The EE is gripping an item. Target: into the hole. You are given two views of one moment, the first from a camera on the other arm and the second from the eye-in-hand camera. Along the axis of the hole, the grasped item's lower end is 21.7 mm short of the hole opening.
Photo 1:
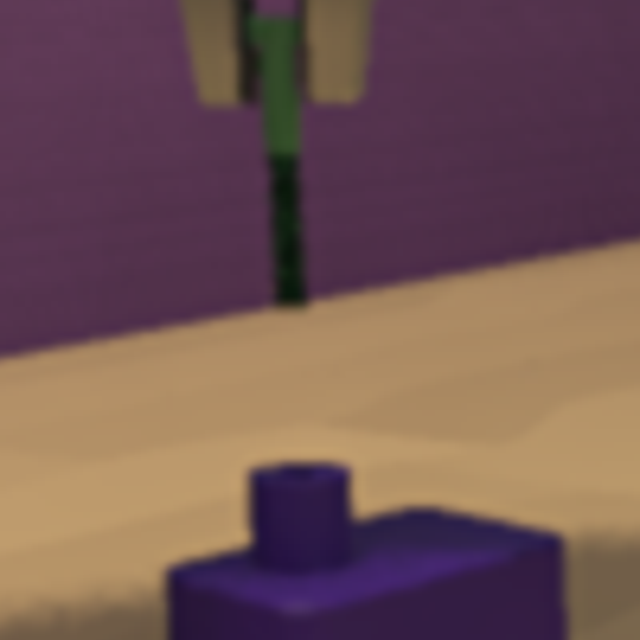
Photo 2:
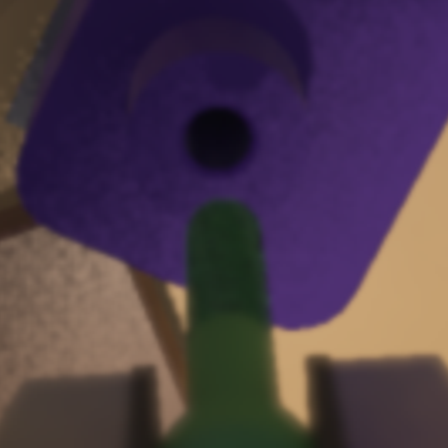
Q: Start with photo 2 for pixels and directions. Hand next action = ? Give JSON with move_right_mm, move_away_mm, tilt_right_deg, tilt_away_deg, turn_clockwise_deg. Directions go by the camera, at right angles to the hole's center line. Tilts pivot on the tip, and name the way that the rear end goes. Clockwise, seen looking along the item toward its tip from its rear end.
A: {"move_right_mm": 0.0, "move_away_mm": 0.0, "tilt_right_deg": 0, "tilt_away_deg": 0, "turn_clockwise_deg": 0}
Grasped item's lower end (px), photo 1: x=290, y=309
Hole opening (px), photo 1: x=298, y=471
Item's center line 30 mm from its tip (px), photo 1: x=279, y=80
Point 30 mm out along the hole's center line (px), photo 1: x=288, y=246
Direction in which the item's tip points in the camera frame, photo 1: [0.06, 0.99, 0.11]
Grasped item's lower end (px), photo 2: x=223, y=232
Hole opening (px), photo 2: x=218, y=140
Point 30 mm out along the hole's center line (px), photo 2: x=226, y=275
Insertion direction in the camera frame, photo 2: [-0.04, -0.40, 0.91]
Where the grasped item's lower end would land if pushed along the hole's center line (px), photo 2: x=217, y=141
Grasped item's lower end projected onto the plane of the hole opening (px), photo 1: x=298, y=471
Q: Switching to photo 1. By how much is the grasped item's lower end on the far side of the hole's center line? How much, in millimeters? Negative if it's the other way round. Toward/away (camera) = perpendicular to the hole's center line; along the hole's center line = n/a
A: 0.0
